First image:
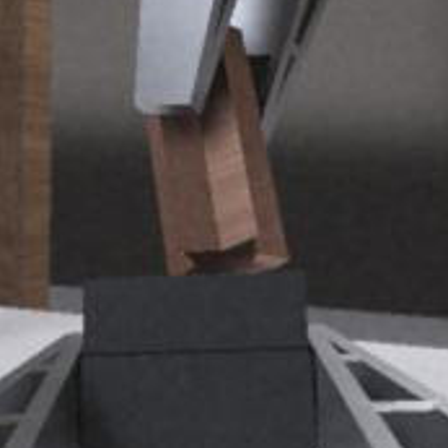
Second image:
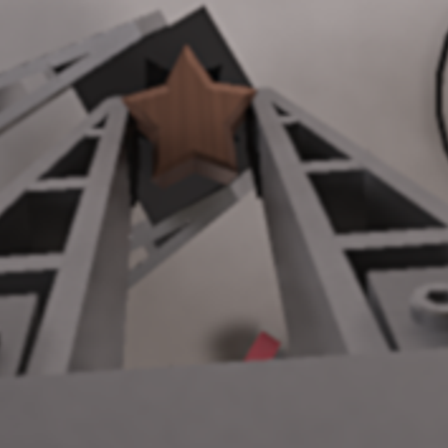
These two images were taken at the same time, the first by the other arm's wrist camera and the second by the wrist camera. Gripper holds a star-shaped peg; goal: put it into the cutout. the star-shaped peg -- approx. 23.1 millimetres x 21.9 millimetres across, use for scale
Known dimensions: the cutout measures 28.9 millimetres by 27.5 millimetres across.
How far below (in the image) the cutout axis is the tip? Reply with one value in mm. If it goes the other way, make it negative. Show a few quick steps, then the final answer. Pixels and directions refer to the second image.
Tip at x=192, y=141, cutout at x=178, y=114
Gap along the axis ≈ 7.2 mm
Pushed straight in, it lands at x=192, y=139
Its miss has a component of 25.4 px toward the bottom of the picture
Scale that way ≈ 4.46 px/mm
Offset = 25.4 / 4.46 = 5.7 mm
Answer: 5.7
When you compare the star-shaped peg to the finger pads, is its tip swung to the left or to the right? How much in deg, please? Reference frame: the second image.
0°
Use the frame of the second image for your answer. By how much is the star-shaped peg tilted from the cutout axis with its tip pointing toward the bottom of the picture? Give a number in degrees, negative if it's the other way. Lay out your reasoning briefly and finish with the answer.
Tip at x=192, y=141
50 mm back along its center line: x=191, y=120
If it were straight, that would be at x=195, y=157
The difference has a component of 37.2 px toward the top of the picture
At about 5.96 px/mm, that's 37.2 / 5.96 = 6.2 mm
Its tail end leans asin(6.2 / 50) = 7° that way, so its tip points toward the bottom of the picture
Answer: 7
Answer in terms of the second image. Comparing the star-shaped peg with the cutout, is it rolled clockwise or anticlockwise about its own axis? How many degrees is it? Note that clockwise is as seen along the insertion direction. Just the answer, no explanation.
27° clockwise
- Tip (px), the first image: x=227, y=270
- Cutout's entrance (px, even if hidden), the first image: x=194, y=308
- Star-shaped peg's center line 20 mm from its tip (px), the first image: x=211, y=177
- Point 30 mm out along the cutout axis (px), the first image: x=190, y=162
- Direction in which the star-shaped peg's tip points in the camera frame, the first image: [0.15, 0.89, -0.43]
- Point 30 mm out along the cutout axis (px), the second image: x=178, y=118
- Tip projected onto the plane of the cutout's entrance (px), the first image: x=229, y=306
